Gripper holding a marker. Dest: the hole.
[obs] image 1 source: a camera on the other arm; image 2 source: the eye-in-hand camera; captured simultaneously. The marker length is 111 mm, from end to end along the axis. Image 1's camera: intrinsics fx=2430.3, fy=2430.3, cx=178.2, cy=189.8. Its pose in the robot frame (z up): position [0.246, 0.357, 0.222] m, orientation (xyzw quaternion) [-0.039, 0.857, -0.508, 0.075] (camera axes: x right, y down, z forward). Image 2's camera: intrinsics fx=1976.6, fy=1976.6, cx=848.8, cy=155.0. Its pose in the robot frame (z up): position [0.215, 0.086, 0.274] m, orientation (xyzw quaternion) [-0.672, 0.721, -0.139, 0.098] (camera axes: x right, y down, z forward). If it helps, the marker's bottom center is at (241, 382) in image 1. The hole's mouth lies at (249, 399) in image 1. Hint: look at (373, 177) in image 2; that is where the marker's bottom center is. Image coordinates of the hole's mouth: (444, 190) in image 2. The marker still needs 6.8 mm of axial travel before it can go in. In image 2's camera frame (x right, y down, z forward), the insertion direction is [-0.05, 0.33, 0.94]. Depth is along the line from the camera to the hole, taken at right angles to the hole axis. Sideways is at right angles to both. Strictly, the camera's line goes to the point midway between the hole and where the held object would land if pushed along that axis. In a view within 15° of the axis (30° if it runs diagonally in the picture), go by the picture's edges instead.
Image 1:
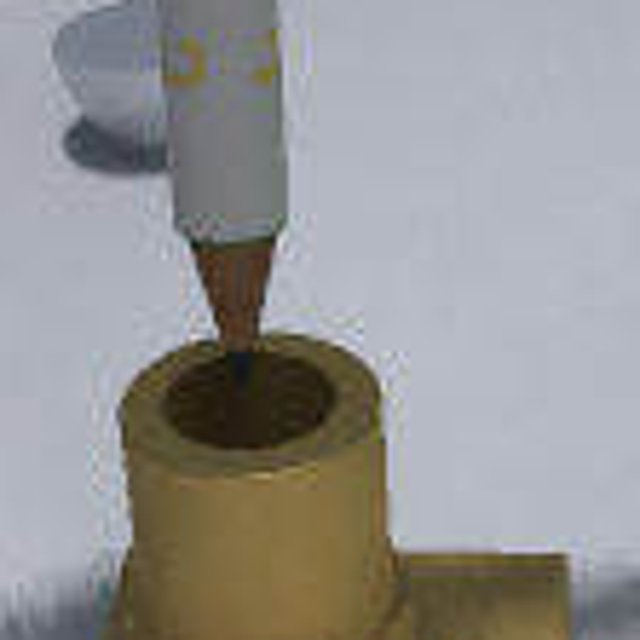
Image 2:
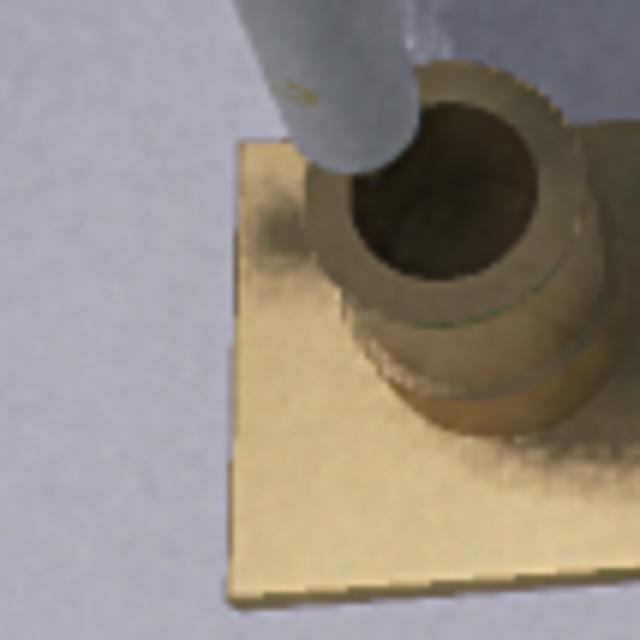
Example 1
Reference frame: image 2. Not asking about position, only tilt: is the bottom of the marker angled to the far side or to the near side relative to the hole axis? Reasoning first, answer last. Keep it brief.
If it were straight, the marker would be seen about 22° from end-on
It's seen about 19° from end-on
Its rear end leans 22 - 19 = 3° to the near side, so its bottom points to the far side
Final answer: far side
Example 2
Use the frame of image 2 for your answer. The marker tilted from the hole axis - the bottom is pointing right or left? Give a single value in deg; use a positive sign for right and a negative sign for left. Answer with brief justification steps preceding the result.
Bottom at (373, 177)
30 mm back along its center line: (341, 76)
If it were straight, that would be at (315, 74)
The difference has a component of 22.0 px right
At about 10.91 px/mm, that's 22.0 / 10.91 = 2.0 mm
Its rear end leans asin(2.0 / 30) = 4° that way, so its bottom points left
Final answer: -4
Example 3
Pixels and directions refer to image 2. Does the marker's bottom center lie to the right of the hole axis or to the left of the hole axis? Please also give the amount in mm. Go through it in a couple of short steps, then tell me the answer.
Bottom at (373, 177), hole at (444, 190)
Gap along the axis ≈ 6.8 mm
Pushed straight in, it lands at (384, 196)
Its miss has a component of 55.8 px left
Scale that way ≈ 9.16 px/mm
Offset = 55.8 / 9.16 = 6.1 mm
Final answer: left, 6.1 mm
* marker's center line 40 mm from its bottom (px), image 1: (221, 59)
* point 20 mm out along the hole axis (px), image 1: (236, 255)
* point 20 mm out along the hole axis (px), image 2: (415, 128)
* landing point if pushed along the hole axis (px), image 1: (246, 430)
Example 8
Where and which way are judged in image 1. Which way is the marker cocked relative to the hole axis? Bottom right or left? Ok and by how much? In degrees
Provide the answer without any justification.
left, 1°
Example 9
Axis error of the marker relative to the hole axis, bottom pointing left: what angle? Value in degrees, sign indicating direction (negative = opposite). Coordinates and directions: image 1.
1
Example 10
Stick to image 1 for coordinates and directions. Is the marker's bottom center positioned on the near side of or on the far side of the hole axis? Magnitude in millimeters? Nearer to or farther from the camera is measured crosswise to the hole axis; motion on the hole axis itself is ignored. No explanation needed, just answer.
near side, 6.5 mm
